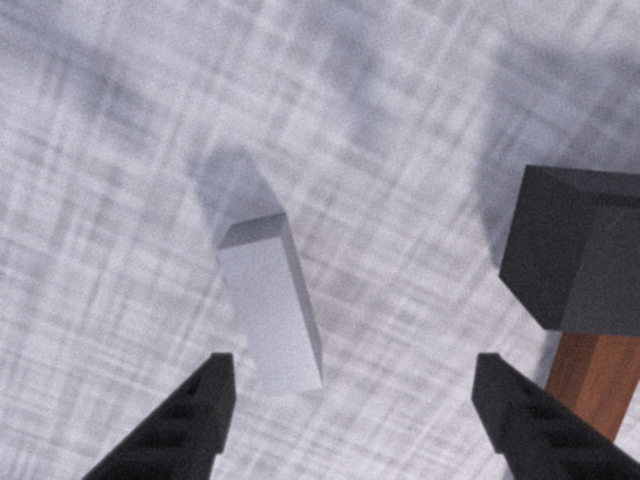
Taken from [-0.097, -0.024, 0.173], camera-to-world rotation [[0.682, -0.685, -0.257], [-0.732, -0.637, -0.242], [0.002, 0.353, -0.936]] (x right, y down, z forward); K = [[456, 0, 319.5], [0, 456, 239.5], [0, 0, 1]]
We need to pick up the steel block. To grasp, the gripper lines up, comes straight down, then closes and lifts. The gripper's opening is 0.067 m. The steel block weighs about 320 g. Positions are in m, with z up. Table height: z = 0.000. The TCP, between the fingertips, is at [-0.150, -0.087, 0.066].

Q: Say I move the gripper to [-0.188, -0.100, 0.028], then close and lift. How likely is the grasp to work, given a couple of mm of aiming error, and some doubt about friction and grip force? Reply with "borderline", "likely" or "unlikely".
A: borderline

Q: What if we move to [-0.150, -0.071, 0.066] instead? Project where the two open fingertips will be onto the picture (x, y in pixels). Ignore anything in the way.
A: [191, 344] and [436, 344]

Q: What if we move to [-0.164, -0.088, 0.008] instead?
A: [241, 309] and [405, 309]
